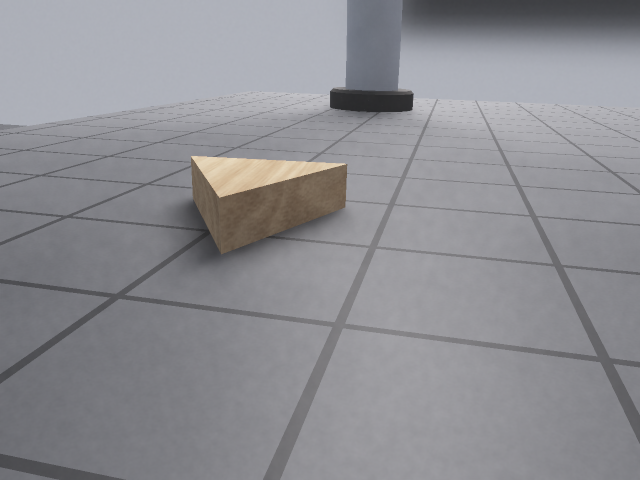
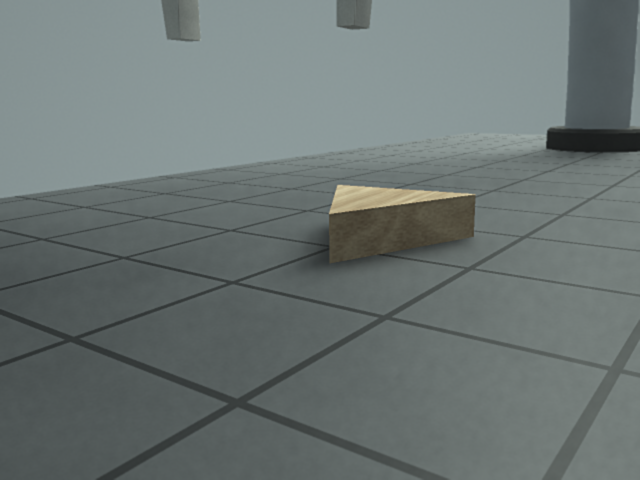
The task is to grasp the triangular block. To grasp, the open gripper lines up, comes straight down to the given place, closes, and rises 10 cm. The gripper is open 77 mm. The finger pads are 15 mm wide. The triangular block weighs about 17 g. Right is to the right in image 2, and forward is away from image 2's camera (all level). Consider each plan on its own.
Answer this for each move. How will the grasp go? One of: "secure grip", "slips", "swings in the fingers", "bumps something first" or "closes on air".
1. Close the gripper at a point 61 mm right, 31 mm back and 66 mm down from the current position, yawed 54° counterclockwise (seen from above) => bumps something first
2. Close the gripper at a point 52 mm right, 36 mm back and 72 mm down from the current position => secure grip
